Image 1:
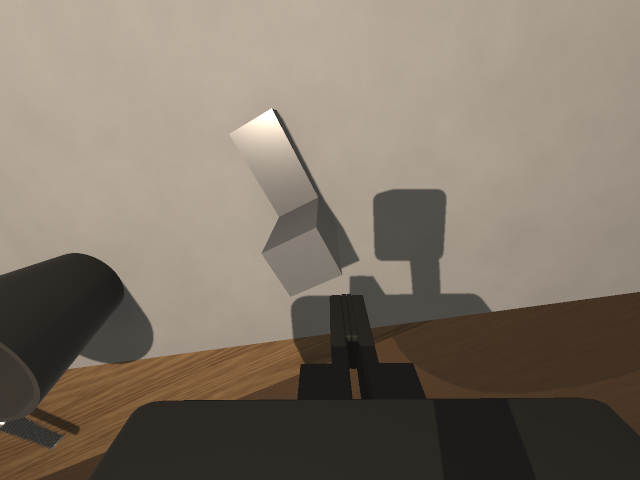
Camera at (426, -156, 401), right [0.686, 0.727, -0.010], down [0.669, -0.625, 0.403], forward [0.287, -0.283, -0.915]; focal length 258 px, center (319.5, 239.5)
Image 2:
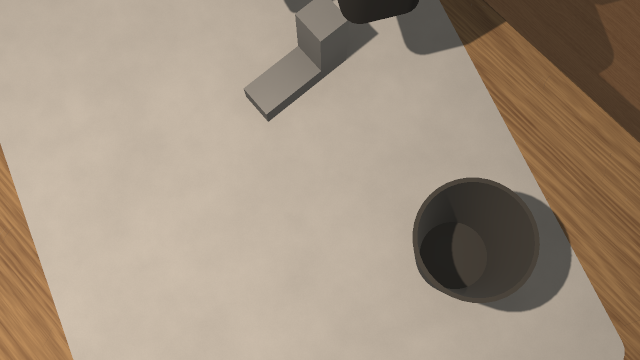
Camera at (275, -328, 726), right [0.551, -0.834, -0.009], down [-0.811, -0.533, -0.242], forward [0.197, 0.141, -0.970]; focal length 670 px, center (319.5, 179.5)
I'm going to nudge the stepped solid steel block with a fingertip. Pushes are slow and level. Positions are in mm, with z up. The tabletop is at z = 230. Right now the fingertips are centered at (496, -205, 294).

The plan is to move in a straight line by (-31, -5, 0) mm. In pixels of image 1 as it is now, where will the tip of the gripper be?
(296, 276)

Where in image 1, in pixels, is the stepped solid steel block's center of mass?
(296, 210)

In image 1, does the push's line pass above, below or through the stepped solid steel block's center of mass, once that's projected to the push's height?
Below it

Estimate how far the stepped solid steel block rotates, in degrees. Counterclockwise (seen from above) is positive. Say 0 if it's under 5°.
-16

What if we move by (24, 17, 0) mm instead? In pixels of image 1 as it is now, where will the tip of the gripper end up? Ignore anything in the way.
(401, 317)

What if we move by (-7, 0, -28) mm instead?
(334, 272)

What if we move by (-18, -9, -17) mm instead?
(310, 278)

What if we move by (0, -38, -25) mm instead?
(297, 316)
